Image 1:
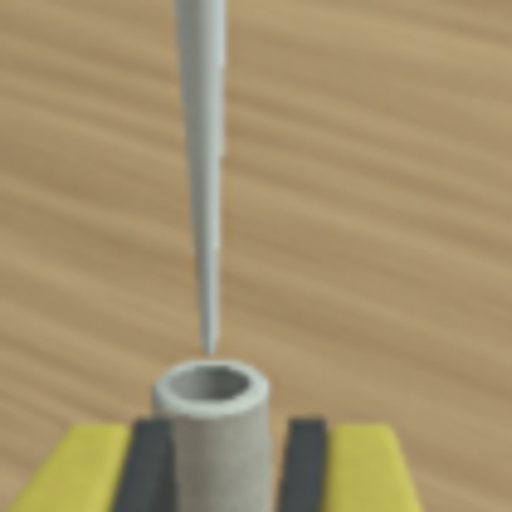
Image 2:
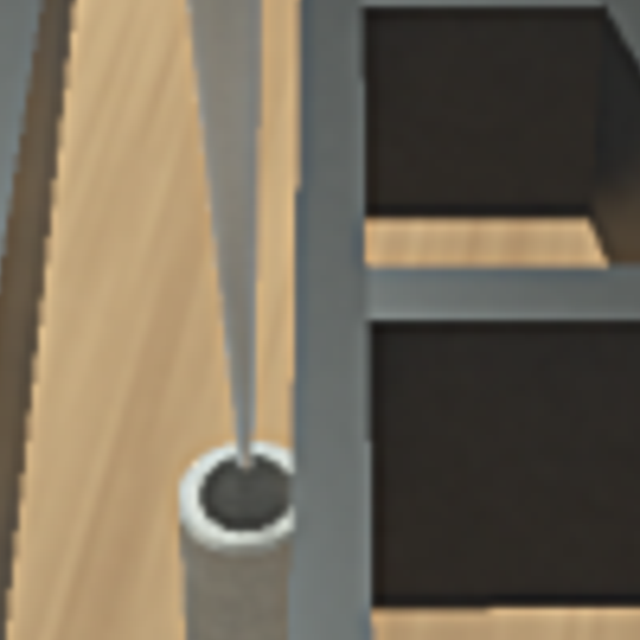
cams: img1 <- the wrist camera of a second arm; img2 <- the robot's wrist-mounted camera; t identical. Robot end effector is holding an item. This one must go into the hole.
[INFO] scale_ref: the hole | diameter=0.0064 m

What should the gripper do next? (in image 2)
It's lined up and straight, so slide it straight in.
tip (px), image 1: [208, 352]
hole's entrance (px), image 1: [209, 384]
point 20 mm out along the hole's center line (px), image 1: [202, 146]
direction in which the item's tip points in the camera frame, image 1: [-0.02, 0.92, 0.40]
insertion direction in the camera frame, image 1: [-0.02, 0.92, 0.40]
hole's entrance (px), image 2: [246, 492]
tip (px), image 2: [245, 462]
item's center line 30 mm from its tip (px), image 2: [229, 106]
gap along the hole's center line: 2.8 mm
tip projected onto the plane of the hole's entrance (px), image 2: [247, 492]
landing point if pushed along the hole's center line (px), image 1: [209, 384]
